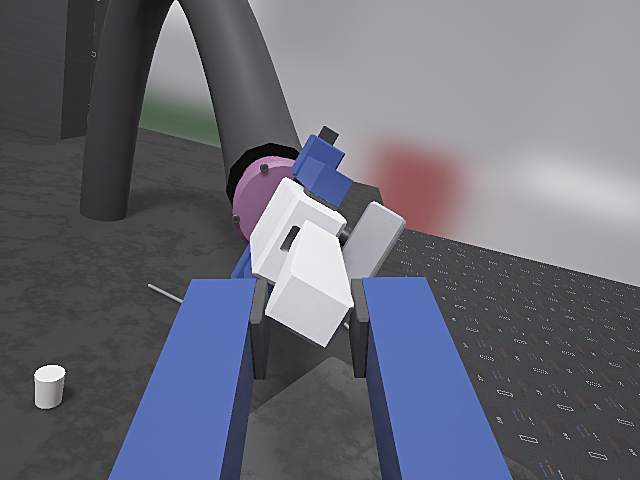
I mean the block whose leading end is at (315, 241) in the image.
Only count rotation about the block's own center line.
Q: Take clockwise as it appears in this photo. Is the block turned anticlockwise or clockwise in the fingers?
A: Clockwise
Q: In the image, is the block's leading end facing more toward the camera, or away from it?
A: Away
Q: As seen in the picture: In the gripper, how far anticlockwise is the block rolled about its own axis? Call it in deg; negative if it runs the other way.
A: -30.7
